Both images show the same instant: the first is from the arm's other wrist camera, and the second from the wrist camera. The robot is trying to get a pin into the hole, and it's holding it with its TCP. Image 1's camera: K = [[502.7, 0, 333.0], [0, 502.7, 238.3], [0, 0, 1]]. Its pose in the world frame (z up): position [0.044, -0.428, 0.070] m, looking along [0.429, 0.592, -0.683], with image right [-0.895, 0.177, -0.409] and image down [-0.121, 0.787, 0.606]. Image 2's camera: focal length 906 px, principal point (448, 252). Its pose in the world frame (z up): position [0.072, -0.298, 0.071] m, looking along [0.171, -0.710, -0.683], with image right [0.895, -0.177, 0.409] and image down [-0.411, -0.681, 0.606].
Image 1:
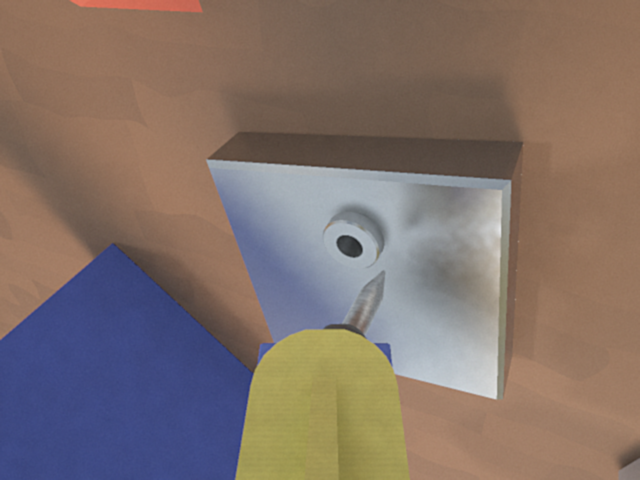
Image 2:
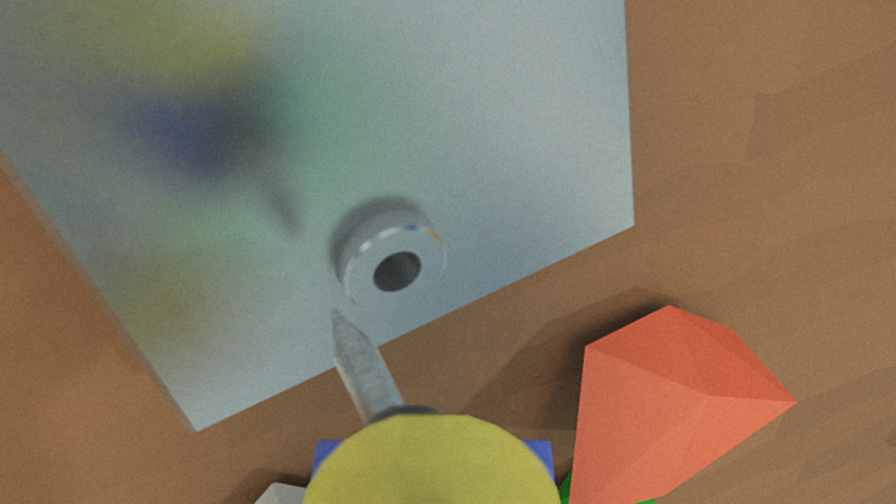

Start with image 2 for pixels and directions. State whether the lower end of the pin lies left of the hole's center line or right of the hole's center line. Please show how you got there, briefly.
Tip at (333, 310), hole at (397, 271)
Gap along the axis ≈ 3.2 mm
Pushed straight in, it lands at (323, 290)
Its miss has a component of 73.5 px left
Scale that way ≈ 9.42 px/mm
Offset = 73.5 / 9.42 = 7.8 mm
Answer: Left
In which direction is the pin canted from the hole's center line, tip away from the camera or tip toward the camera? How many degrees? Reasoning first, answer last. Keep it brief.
If it were straight, the pin would be seen about 47° from end-on
It's seen about 47° from end-on
Its back end leans 47 - 47 = 0°
Answer: 0°
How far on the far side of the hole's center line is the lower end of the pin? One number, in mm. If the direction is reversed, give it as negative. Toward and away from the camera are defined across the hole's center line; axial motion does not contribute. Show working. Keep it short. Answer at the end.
Image 2: tip at (333, 310), hole at (397, 271)
Image 1: tip at (384, 271), hole at (349, 246)
Let g be the gap along the axis, d the offset away from image 2's camera, and s the offset to the right in image 2
s ≈ -7.8 mm
In image 2 it looks 0.1 mm out along the axis: 0.72 g + 0.69 d + 0.04 s = 0.1
In image 1 it looks 0.5 mm out along the axis: 0.73 g - 0.53 d + 0.43 s = 0.5
Solving: g = 3.3 mm, d = -2.8 mm
Answer: -2.8
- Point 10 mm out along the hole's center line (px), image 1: (328, 280)
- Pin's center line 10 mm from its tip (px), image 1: (364, 309)
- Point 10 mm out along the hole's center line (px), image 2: (434, 333)
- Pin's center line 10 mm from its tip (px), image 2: (367, 379)
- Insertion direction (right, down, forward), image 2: [-0.41, -0.61, 0.68]
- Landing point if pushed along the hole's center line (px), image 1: (389, 260)
